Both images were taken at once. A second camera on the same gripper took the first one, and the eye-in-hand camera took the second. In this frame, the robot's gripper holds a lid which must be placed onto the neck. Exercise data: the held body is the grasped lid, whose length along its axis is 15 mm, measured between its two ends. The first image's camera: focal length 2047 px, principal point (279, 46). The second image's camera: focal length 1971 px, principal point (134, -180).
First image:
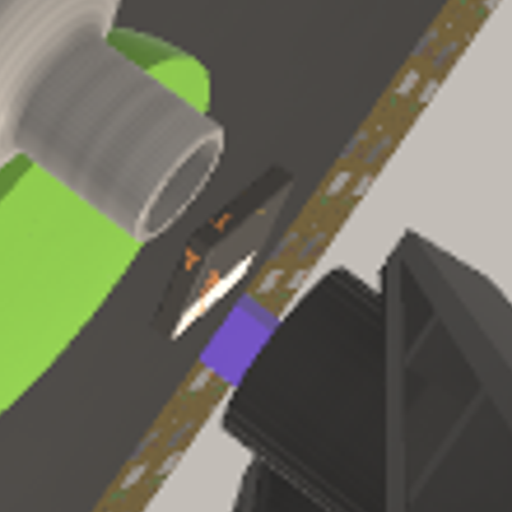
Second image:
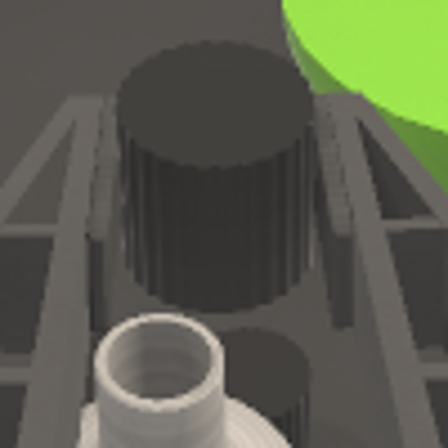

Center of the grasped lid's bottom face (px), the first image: (283, 347)
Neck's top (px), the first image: (182, 186)
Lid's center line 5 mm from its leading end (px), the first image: (334, 386)
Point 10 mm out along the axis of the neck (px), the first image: (282, 261)
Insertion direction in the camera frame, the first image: [-0.79, -0.56, 0.25]
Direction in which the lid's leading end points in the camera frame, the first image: [-0.79, -0.56, 0.25]
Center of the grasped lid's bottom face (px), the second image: (217, 245)
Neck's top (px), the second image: (159, 359)
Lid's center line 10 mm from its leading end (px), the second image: (216, 149)
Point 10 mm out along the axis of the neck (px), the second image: (155, 272)
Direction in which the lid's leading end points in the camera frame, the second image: [0.03, 0.86, 0.51]
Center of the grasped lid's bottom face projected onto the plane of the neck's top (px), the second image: (219, 369)
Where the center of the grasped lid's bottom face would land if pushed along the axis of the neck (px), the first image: (142, 240)
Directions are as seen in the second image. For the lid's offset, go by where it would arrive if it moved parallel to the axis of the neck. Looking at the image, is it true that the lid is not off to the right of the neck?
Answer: No
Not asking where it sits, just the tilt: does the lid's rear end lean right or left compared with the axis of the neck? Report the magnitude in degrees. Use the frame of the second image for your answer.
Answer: 0°
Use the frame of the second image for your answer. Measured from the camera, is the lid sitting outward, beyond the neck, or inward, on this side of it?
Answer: Inward
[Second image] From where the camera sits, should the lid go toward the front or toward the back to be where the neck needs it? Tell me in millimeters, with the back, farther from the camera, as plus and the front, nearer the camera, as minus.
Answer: +1 mm
